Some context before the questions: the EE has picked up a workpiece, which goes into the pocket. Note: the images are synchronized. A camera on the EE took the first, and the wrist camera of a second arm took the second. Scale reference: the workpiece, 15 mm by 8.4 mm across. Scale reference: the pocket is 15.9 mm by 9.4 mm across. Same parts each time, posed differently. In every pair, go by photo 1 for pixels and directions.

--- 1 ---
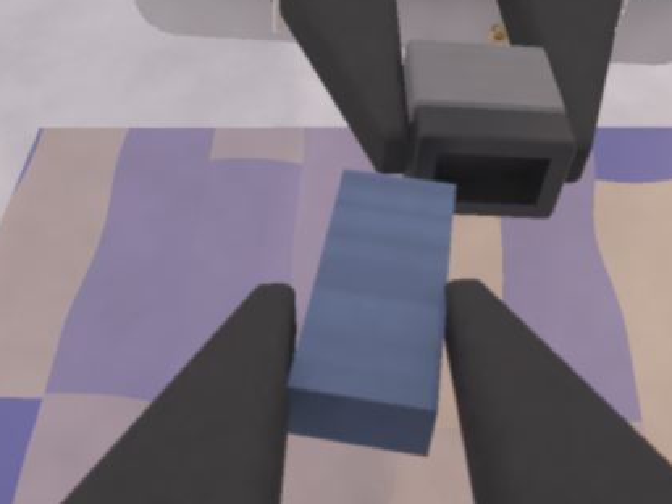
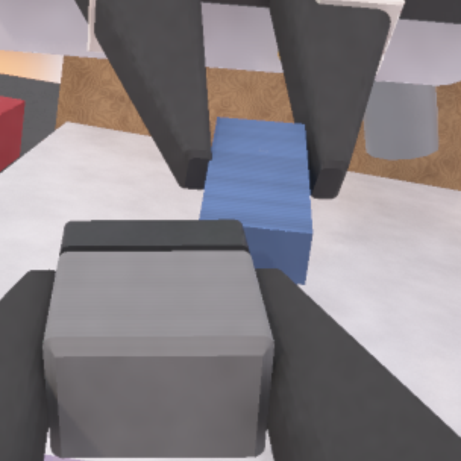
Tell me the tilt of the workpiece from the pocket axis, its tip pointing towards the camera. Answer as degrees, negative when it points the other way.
-5

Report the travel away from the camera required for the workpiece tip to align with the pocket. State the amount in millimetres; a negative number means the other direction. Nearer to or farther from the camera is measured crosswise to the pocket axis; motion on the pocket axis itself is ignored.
3.2

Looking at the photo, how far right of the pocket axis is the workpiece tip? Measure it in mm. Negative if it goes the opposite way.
-13.0

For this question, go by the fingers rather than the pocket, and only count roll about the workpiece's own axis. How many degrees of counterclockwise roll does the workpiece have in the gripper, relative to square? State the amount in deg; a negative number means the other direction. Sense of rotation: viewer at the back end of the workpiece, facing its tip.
-4

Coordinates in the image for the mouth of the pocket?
(488, 180)

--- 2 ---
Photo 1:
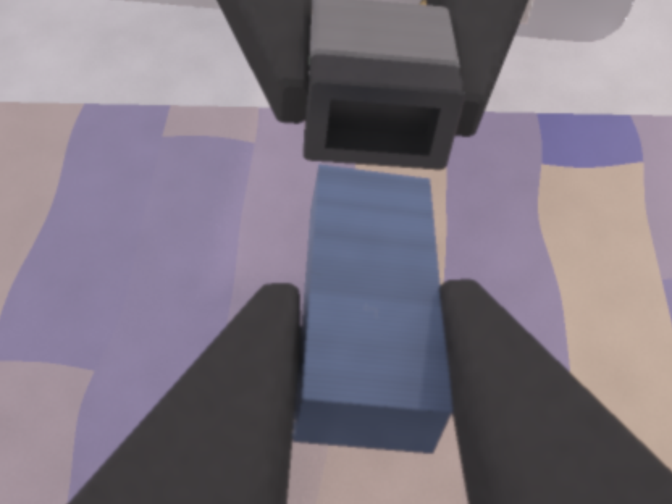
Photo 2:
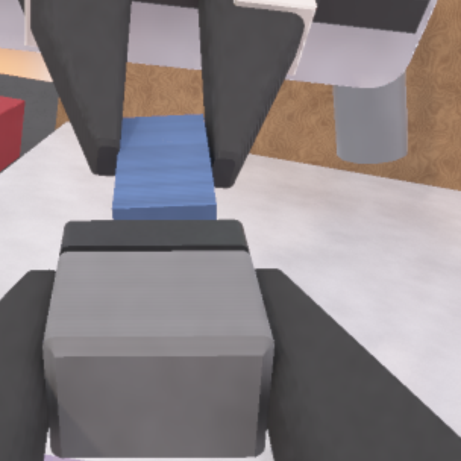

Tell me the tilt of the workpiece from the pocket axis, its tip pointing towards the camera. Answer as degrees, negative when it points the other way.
-1

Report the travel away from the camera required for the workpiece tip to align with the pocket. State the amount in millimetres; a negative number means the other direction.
-1.0

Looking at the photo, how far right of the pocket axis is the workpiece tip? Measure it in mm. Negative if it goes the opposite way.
-2.2

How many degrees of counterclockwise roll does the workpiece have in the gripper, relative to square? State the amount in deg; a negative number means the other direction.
-10

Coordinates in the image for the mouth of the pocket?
(381, 128)

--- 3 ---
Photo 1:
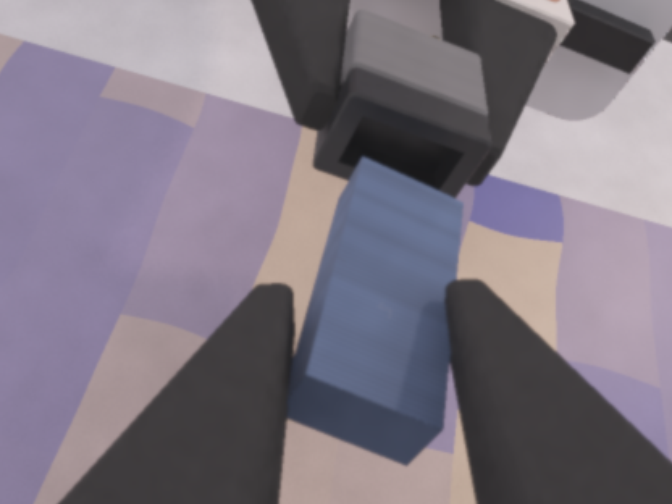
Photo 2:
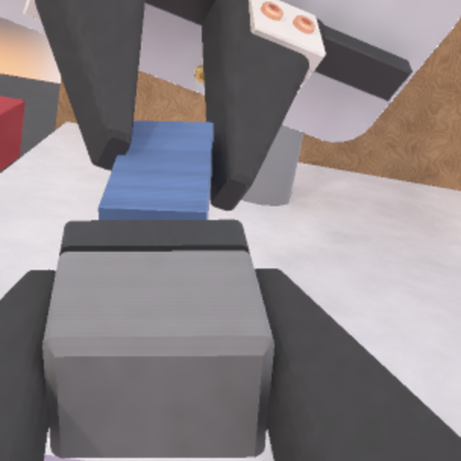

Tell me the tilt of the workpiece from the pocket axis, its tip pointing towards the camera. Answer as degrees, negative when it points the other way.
-2

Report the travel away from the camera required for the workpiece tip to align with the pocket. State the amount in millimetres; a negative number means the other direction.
-0.1

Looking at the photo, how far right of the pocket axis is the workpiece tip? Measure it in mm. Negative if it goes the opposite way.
0.0

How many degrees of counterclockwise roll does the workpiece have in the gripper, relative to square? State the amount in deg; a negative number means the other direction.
-24

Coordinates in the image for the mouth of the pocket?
(400, 157)

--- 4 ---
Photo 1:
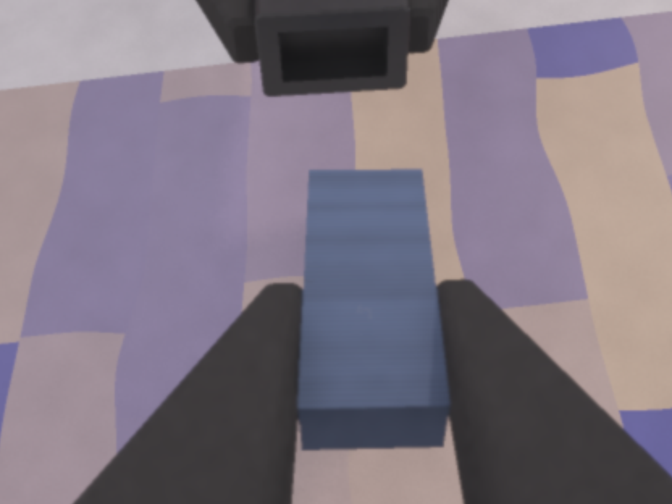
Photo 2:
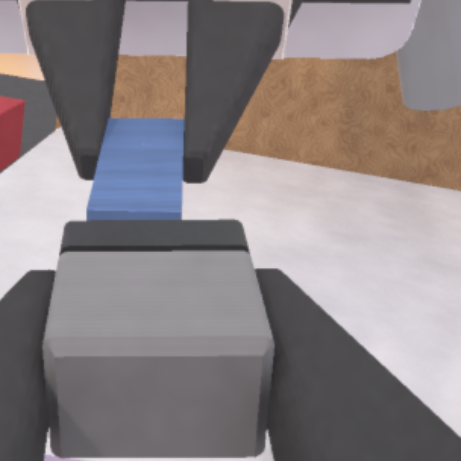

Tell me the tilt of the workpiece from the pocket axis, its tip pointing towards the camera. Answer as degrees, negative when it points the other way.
-4

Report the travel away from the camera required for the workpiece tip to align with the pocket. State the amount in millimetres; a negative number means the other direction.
-7.1

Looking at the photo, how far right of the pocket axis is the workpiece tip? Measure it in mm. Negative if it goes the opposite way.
2.1

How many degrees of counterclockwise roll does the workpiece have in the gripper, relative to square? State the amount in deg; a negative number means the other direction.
-1

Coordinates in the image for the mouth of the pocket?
(334, 55)

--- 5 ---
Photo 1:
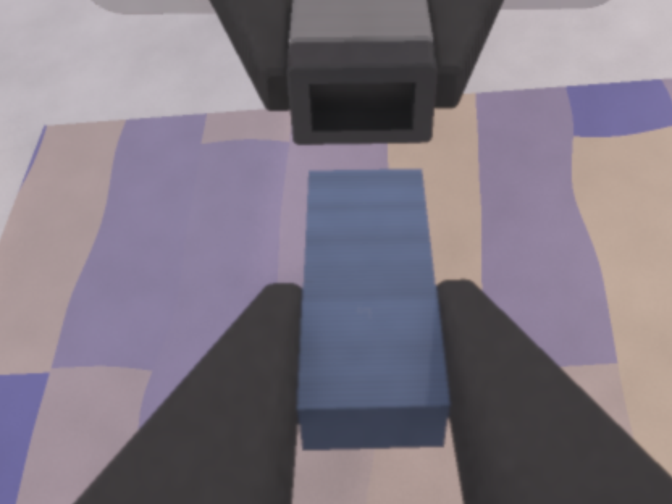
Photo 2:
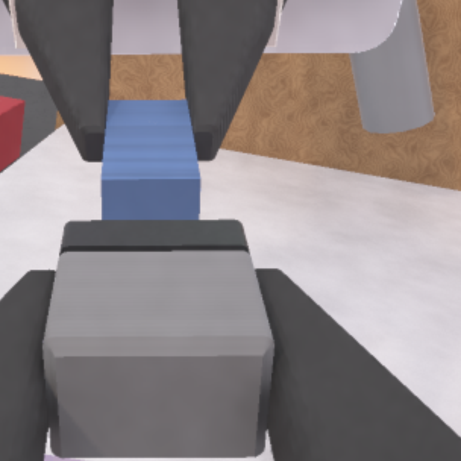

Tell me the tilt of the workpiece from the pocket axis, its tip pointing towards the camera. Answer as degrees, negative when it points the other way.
0

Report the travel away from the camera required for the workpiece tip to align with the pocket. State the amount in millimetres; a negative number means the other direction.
0.0

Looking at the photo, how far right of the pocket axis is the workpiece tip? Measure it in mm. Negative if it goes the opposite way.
0.0

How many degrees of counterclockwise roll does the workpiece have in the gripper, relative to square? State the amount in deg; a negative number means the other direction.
0

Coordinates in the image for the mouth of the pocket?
(362, 107)

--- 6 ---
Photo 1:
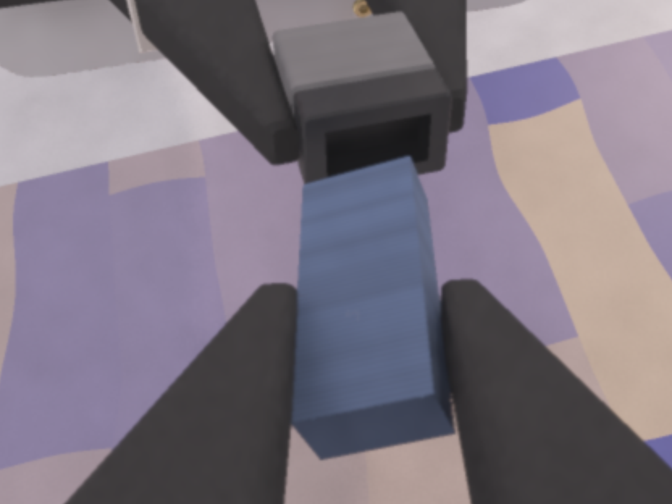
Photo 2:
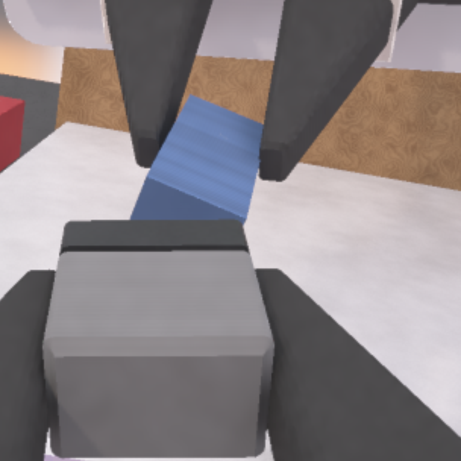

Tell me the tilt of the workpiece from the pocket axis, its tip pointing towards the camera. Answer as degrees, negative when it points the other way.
-4

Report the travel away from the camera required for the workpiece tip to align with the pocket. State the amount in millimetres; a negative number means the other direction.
2.9

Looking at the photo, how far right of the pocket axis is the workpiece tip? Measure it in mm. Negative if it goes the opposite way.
-4.1

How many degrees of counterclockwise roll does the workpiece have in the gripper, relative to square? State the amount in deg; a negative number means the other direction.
19

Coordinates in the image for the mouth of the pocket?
(378, 147)
